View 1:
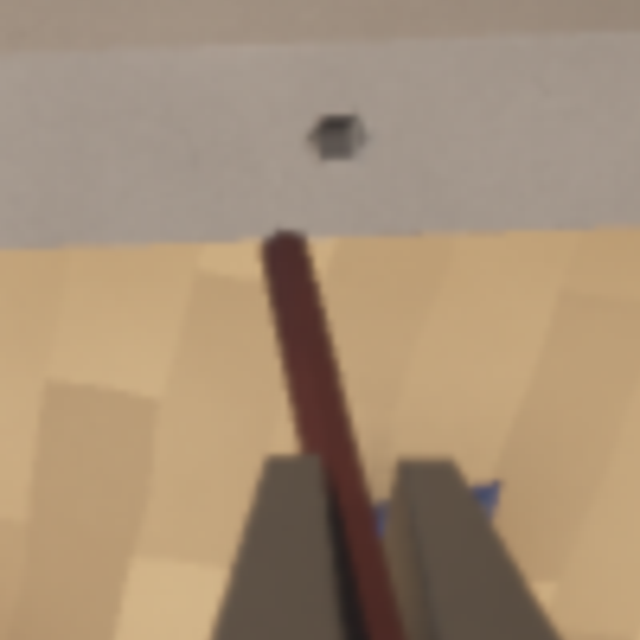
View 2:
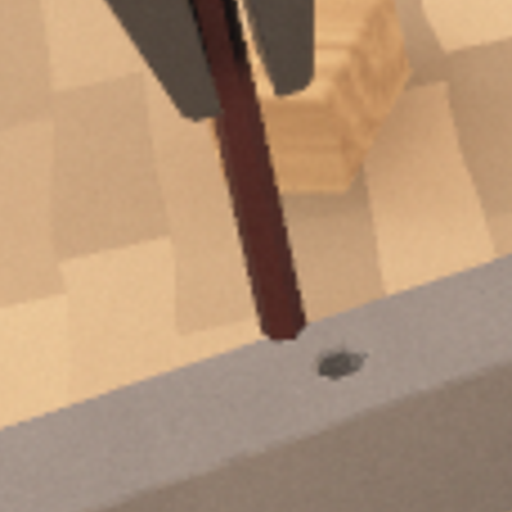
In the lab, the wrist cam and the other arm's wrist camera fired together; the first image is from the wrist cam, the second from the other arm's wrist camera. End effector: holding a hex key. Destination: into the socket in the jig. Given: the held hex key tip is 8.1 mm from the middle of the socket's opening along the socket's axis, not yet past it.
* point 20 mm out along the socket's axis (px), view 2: (292, 183)
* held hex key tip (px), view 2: (284, 330)
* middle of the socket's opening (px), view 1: (339, 141)

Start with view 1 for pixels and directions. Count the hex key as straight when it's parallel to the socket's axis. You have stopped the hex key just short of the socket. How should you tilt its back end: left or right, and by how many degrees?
Left, 3°

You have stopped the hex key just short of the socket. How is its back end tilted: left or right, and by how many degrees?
Right, 3°

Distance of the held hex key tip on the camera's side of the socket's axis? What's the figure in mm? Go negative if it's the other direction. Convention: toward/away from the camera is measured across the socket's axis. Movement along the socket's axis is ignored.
-3

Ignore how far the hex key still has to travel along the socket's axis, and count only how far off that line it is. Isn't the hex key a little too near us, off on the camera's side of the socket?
No
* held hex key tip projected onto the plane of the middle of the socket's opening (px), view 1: (276, 191)

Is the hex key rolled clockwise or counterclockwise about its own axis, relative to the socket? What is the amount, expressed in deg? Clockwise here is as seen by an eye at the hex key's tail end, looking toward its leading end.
Can't tell exactly from this view: probably between 39 degrees clockwise and 7 degrees clockwise. I'd look again from closer, or from another side.
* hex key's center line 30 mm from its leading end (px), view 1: (349, 538)
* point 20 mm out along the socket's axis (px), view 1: (372, 294)
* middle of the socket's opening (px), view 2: (340, 360)
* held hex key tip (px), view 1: (284, 249)
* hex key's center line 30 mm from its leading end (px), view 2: (220, 41)
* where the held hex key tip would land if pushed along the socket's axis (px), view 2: (304, 401)

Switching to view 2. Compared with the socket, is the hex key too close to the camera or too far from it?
Too close
